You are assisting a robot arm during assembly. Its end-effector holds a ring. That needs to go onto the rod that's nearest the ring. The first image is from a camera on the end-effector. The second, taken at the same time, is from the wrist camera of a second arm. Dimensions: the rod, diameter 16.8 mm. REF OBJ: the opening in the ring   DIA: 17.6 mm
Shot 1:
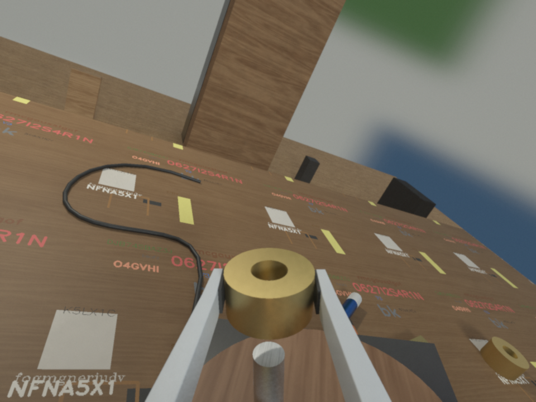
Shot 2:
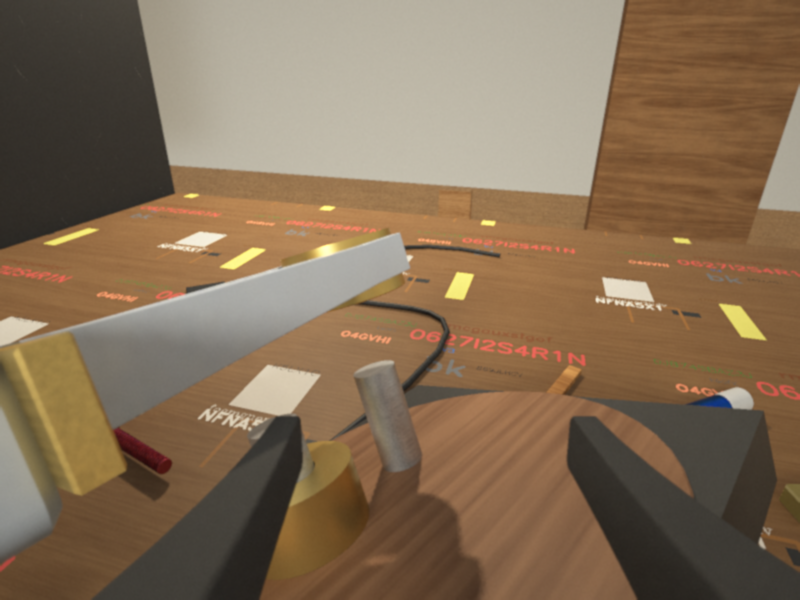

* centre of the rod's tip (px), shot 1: [268, 353]
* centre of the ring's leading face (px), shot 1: [269, 308]
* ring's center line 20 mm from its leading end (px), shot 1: [269, 273]
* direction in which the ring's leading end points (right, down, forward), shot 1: [0.00, 0.94, 0.35]
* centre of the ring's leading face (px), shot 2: [352, 298]
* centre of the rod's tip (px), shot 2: [373, 368]
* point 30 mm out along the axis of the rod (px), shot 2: [350, 296]
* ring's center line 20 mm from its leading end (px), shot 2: [336, 248]
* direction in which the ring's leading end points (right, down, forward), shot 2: [0.28, 0.95, 0.13]
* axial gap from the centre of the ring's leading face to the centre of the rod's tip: 29.2 mm
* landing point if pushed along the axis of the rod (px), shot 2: [374, 368]
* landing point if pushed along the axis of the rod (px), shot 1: [269, 353]
